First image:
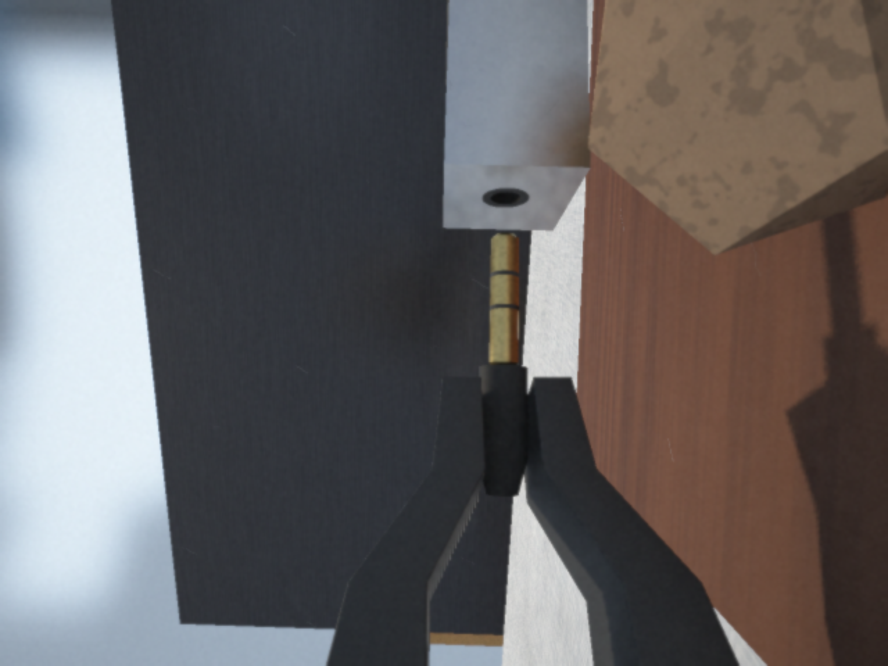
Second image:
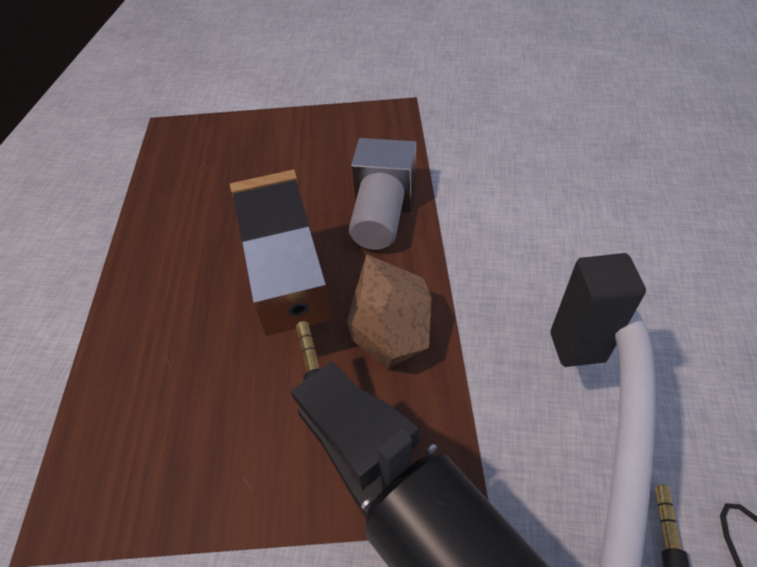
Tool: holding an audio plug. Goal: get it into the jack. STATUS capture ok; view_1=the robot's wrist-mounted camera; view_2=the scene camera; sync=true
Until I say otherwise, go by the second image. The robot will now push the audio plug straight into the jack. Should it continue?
Yes. It's lined up and straight, so slide it straight in.
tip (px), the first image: (505, 235)
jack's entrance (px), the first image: (505, 198)
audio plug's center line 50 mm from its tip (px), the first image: (502, 461)
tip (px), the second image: (302, 323)
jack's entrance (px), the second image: (298, 309)
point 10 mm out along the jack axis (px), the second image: (302, 325)
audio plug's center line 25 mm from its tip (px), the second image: (312, 365)
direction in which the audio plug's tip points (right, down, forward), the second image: [-0.27, -0.74, 0.61]
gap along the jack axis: 0.009 m
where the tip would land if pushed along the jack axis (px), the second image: (298, 309)
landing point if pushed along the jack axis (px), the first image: (505, 198)
